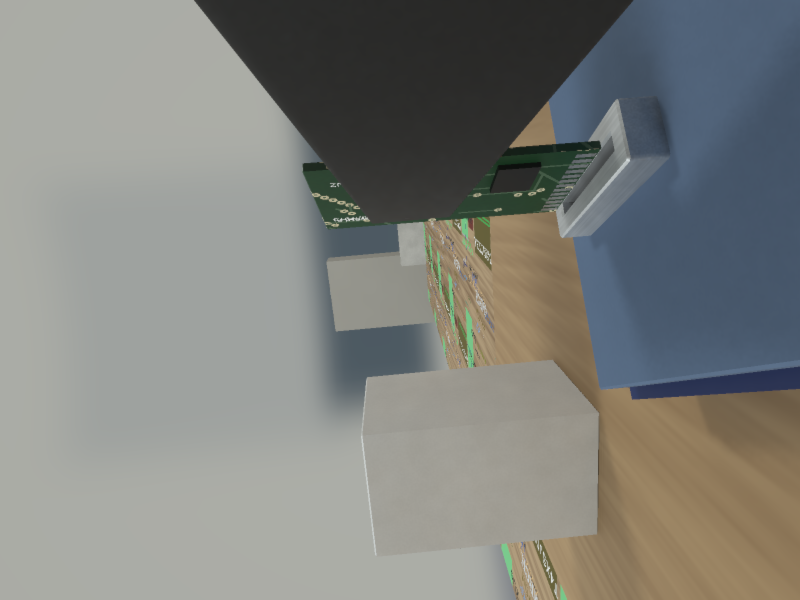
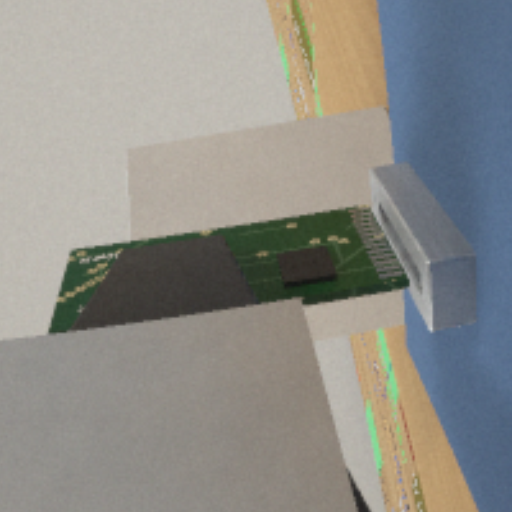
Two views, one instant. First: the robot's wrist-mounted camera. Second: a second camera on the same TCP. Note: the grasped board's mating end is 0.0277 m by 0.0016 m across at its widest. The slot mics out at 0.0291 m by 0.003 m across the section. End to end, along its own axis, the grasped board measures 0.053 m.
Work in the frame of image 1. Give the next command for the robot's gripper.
It's lined up and straight, so push it straight in.
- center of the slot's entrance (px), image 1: (583, 180)
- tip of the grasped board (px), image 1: (575, 180)
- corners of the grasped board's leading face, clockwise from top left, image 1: (600, 140), (602, 148), (556, 211), (555, 204)
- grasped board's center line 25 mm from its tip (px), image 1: (452, 190)
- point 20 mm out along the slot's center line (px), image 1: (484, 188)
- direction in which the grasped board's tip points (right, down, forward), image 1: [1.00, -0.08, 0.02]
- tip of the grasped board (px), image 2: (387, 242)
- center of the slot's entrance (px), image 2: (396, 241)
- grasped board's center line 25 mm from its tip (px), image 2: (231, 267)
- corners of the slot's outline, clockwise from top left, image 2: (375, 198), (420, 275), (421, 293), (377, 214)
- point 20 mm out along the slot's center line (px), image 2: (272, 263)
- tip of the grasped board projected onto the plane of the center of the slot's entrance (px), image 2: (396, 240)
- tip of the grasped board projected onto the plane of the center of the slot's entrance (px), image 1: (582, 180)
